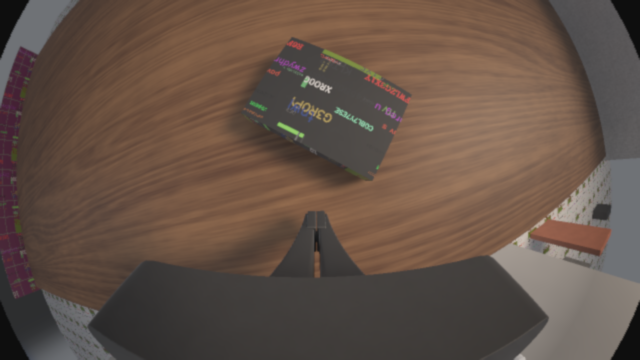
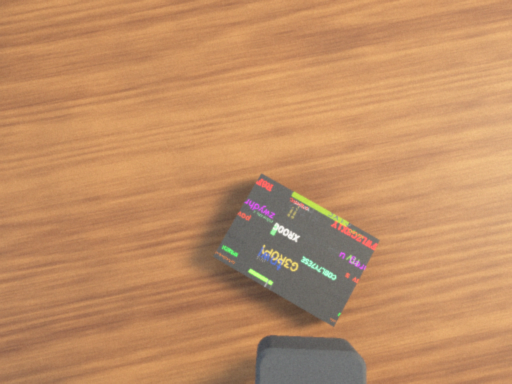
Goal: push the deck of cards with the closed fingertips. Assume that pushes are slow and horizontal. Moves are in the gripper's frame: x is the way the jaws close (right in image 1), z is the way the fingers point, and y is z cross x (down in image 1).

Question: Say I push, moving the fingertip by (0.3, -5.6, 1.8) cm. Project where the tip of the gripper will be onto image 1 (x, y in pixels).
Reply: (320, 131)

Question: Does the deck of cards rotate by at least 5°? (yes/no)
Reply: no

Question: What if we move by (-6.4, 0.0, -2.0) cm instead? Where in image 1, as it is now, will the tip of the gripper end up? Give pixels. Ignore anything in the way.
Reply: (211, 236)

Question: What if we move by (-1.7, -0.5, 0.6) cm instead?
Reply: (289, 212)

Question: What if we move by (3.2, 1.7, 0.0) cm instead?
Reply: (362, 242)
